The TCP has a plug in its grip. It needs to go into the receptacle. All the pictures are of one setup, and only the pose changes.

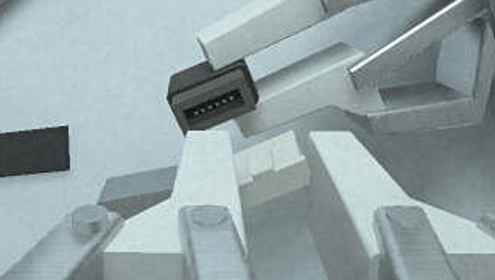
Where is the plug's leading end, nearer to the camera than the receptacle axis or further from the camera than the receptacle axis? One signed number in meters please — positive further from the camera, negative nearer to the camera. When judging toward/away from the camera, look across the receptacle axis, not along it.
0.004
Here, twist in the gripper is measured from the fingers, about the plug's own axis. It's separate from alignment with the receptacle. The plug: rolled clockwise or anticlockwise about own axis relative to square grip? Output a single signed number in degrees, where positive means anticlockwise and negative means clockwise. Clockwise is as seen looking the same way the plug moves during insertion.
26.0
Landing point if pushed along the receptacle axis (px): [254, 115]

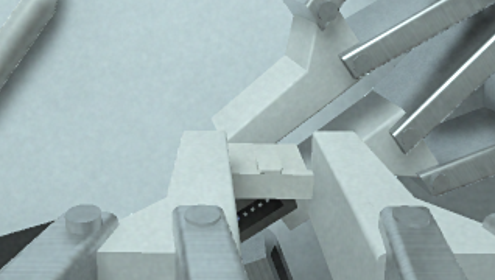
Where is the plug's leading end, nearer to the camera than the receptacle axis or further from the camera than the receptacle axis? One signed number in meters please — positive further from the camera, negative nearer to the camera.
-0.015
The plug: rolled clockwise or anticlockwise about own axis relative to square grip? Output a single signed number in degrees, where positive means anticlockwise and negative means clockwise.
-0.6
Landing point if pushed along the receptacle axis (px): [260, 151]

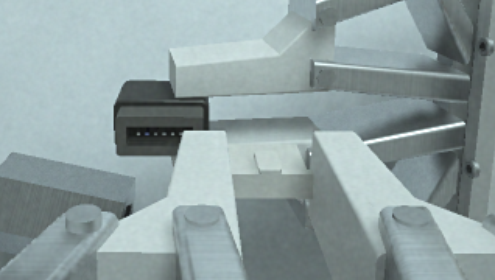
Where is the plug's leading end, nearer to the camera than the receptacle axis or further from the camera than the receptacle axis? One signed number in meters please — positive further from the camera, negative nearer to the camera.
0.002
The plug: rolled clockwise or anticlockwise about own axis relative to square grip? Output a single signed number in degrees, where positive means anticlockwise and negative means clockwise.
0.0
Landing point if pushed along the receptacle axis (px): [257, 139]

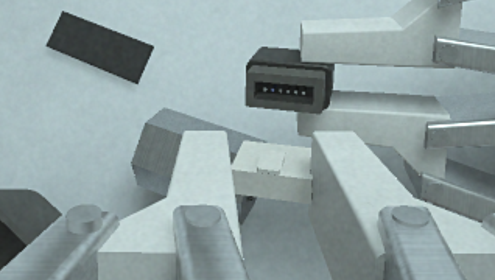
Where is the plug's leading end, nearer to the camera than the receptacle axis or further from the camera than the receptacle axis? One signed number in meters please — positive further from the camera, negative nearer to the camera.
0.004
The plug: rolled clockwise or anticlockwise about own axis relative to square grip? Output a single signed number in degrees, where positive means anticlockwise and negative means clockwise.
0.1
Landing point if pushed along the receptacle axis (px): [293, 113]

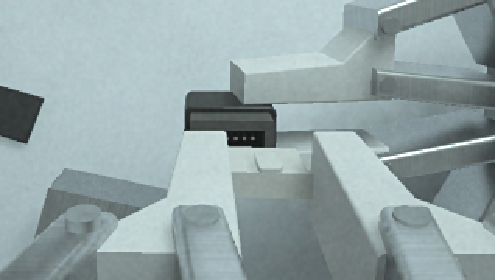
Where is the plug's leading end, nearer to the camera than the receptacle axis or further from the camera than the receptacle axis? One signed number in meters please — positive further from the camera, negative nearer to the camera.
0.001
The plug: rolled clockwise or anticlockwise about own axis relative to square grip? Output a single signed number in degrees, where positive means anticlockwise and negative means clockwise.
-1.3
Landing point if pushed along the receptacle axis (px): [255, 140]

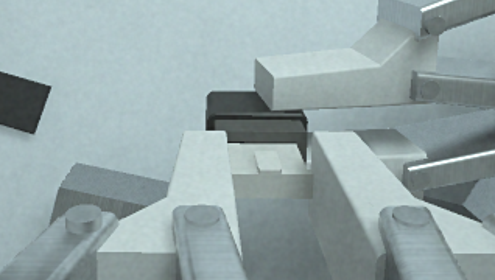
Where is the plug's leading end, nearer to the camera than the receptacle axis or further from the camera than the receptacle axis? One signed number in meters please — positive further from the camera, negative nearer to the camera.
0.000
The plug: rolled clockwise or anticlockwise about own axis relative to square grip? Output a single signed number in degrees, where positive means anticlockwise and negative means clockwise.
0.0
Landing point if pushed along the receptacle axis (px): [260, 152]

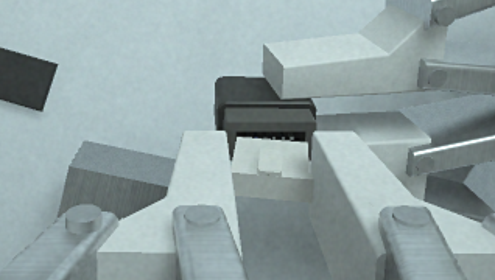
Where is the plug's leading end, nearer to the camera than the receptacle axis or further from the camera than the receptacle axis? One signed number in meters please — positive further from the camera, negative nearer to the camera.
0.000
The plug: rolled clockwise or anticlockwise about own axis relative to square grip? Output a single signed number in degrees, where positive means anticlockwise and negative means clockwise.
0.0
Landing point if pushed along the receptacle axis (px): [269, 141]

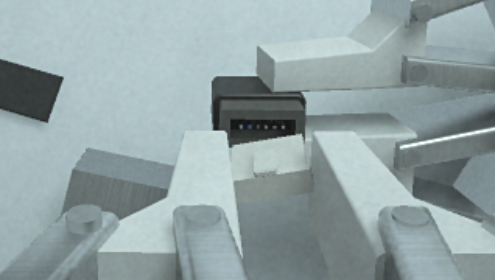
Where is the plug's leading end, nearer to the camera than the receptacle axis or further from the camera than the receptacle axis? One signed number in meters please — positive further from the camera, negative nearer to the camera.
0.000
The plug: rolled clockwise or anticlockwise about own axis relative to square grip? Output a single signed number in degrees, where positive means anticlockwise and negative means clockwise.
14.5
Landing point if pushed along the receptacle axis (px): [263, 129]
